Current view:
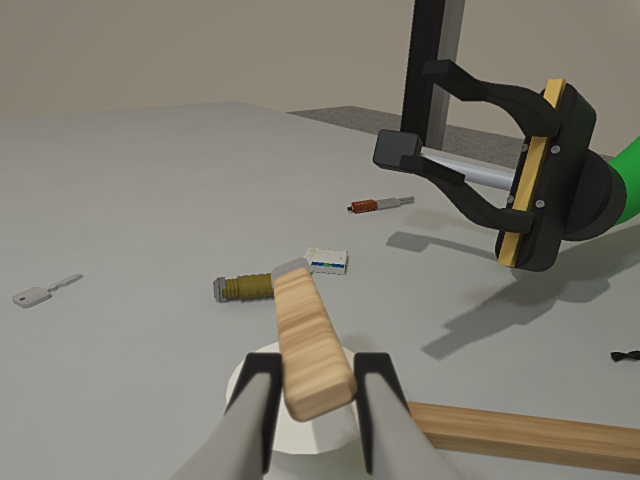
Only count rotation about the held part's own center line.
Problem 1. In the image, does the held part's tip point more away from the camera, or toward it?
away

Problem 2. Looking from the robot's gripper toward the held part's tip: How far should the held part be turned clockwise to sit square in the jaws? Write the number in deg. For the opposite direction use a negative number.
21

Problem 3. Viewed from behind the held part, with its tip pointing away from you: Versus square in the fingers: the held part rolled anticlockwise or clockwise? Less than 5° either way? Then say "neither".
anticlockwise

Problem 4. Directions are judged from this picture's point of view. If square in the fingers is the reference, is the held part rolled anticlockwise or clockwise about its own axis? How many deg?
21° anticlockwise
